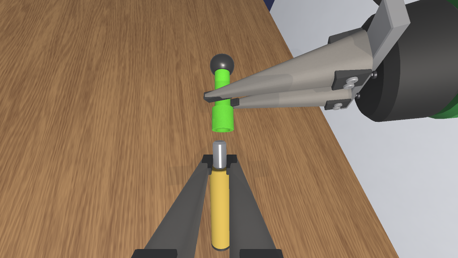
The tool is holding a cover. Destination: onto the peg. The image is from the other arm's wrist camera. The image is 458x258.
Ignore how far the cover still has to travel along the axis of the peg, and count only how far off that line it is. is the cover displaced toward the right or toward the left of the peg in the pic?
toward the right
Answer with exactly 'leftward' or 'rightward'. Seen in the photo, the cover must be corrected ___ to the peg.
leftward
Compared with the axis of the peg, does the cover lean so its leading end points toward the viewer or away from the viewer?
toward
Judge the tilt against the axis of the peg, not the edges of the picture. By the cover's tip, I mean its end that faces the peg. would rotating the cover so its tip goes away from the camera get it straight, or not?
yes
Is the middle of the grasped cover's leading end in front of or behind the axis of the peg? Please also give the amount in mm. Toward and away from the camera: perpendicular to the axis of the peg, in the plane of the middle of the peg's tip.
Hard to tell from this view: somewhere between 14 mm in front and 7 mm behind. I'd look again from closer, or from another side.
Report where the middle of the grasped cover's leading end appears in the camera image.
(222, 130)
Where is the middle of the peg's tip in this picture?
(219, 141)
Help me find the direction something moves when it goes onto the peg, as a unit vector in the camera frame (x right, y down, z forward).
[0.01, 0.99, 0.13]
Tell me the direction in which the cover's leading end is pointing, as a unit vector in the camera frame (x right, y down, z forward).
[0.02, 0.98, -0.22]
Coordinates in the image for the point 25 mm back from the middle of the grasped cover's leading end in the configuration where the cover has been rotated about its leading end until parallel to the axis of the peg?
(222, 102)
